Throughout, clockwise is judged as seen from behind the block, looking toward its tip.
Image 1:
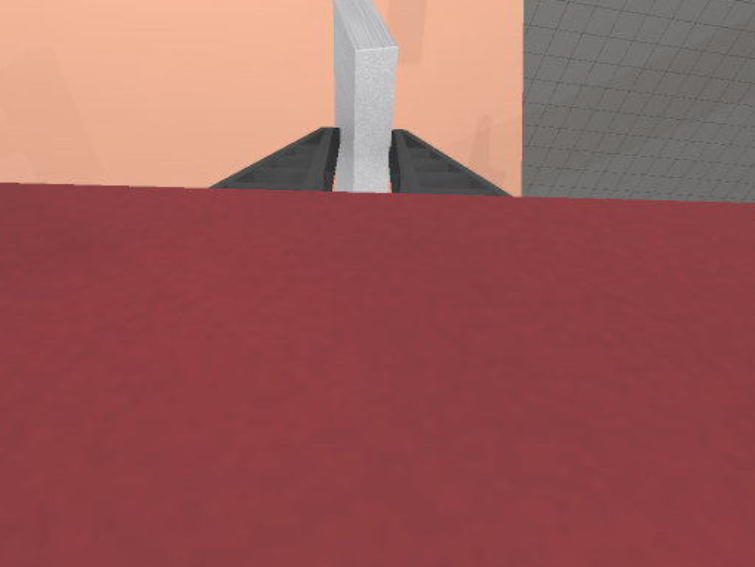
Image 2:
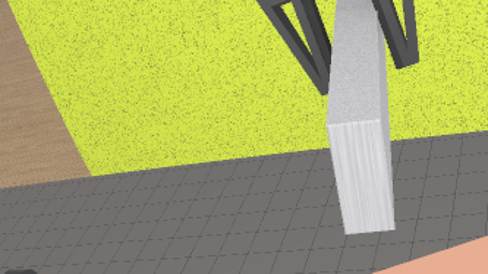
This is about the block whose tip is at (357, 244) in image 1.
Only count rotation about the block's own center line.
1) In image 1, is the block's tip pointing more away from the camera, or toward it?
Away

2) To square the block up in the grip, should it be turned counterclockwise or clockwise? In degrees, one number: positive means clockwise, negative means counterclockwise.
15
